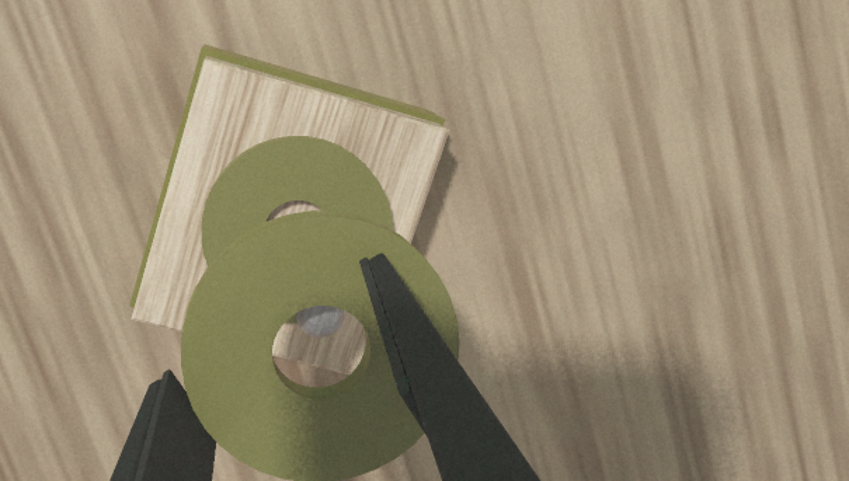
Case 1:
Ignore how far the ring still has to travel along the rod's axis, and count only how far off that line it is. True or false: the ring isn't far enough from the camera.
False

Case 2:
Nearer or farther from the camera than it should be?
farther

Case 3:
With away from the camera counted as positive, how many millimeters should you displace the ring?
-2.1 mm

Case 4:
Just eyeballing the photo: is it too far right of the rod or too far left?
It's too far left.

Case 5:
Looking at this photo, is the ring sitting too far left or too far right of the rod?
It's sitting too far left.

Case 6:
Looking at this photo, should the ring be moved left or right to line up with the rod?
It should be moved right.

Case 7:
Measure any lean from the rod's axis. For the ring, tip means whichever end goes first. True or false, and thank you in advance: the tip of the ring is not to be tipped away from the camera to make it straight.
True

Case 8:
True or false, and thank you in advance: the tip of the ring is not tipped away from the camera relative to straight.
False
